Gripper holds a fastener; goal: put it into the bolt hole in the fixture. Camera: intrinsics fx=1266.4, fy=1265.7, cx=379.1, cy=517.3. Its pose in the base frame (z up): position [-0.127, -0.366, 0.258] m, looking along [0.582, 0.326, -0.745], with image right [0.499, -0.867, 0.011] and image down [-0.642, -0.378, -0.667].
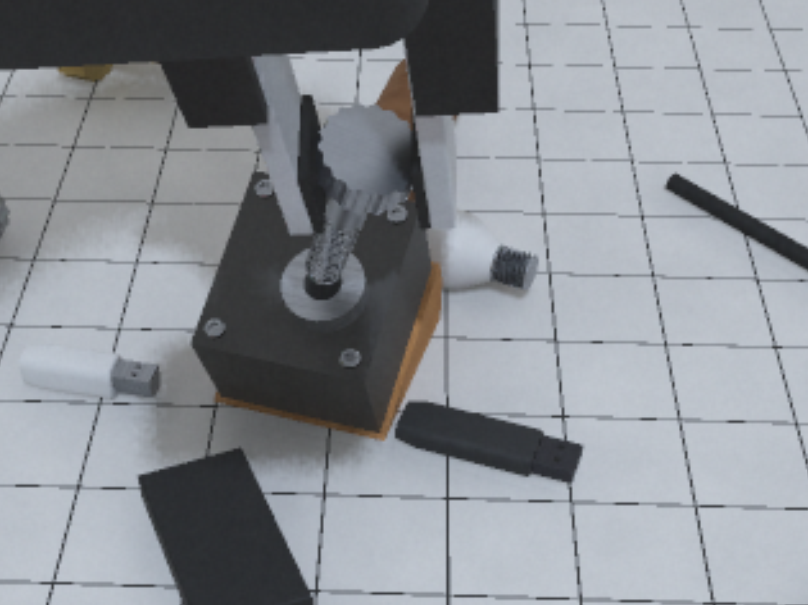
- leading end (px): (322, 269)
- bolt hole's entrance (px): (322, 282)
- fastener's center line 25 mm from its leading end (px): (344, 216)
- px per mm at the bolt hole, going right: 3.8
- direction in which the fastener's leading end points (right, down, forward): [-0.25, 0.32, 0.91]
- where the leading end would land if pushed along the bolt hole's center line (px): (328, 286)
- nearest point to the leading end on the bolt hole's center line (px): (316, 264)
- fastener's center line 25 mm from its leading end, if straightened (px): (306, 217)
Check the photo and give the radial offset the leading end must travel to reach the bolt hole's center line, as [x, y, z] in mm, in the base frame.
[0.3, 2.0, 0.3]
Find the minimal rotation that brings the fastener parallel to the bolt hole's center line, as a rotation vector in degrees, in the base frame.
[-16, -11, -8]
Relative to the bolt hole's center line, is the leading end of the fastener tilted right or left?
left
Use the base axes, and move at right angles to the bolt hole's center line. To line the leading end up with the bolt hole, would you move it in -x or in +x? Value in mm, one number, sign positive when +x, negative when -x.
0.3
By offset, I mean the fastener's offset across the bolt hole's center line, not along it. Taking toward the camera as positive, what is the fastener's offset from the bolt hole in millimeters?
1.7 mm
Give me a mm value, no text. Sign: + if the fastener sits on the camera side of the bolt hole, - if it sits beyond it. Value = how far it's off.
1.7
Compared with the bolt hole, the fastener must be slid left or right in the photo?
Left
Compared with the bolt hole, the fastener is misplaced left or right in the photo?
Right
